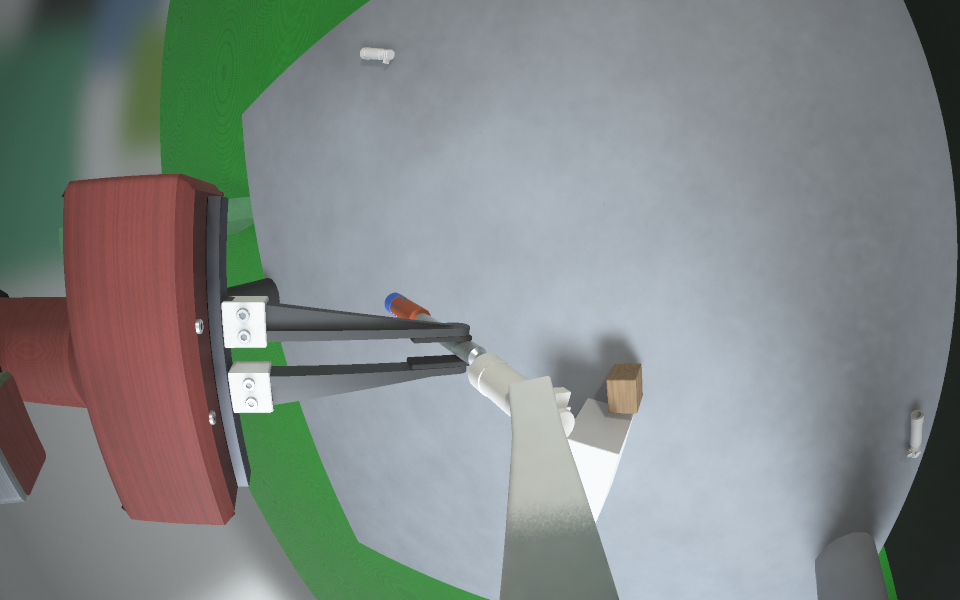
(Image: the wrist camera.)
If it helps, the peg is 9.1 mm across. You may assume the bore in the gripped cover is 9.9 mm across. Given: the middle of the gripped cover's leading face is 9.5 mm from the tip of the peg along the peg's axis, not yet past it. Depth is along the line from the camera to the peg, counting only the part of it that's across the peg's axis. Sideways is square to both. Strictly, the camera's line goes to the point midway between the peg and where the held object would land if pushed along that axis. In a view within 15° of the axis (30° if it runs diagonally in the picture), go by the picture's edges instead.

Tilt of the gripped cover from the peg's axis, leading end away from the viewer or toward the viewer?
away
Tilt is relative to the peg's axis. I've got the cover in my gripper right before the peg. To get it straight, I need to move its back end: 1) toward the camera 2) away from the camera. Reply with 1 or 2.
2
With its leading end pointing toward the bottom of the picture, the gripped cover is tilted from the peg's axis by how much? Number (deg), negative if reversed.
-3
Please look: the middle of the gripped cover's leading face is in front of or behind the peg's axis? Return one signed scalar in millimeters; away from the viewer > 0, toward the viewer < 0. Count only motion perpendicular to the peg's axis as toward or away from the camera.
-2.5
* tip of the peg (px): (480, 358)
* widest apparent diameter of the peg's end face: 13 px
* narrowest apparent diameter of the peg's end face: 10 px
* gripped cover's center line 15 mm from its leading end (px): (505, 386)
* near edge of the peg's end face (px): (475, 355)
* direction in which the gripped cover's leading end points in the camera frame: [-0.47, -0.23, 0.85]
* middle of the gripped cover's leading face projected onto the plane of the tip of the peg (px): (472, 362)
